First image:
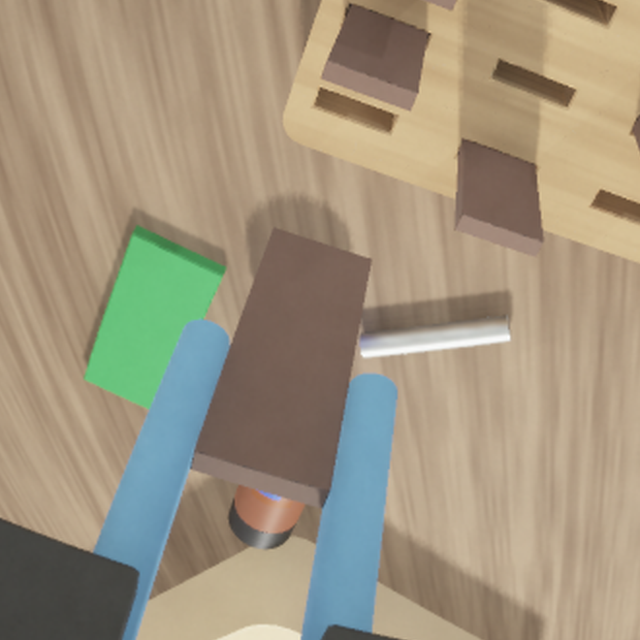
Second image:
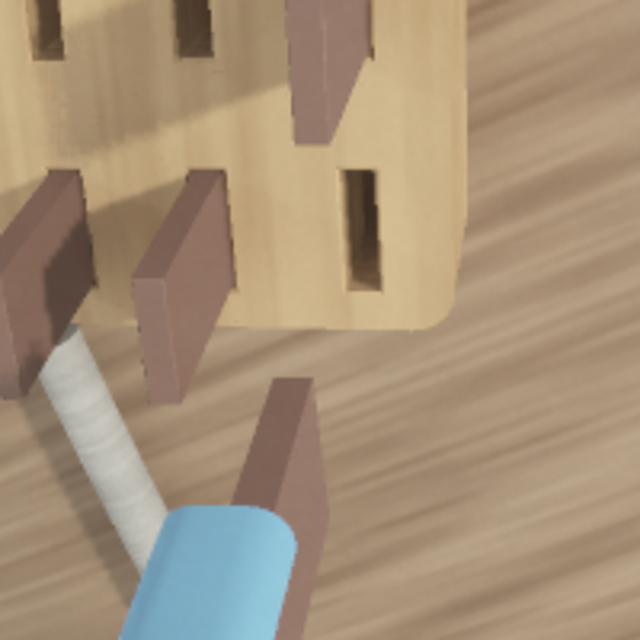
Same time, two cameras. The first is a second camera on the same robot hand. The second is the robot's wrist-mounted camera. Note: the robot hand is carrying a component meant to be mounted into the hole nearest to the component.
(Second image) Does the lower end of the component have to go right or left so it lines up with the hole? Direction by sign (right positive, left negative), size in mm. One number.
-0.7
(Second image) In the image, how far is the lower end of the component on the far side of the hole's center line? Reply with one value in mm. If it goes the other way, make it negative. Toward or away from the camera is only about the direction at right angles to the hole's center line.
-1.6
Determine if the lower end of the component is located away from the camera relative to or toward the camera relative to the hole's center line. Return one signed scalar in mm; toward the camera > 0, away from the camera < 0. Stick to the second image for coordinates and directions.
+1.6
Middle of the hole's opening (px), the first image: (355, 110)
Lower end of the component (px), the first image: (320, 251)
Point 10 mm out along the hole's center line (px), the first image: (349, 129)
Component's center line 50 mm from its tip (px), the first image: (266, 453)
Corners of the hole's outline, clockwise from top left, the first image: (319, 87), (397, 115), (389, 133), (313, 106)
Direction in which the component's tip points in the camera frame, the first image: [0.01, -0.48, 0.88]
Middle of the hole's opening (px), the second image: (359, 233)
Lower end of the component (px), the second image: (302, 448)
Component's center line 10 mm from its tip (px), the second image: (287, 501)
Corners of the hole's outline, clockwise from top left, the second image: (338, 171), (374, 171), (380, 293), (345, 292)
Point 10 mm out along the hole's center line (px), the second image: (350, 264)
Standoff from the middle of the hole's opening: 57.6 mm
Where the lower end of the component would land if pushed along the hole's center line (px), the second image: (367, 225)
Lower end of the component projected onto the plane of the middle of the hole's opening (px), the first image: (358, 116)
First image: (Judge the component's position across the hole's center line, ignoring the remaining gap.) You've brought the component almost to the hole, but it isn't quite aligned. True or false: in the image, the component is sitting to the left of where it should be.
False
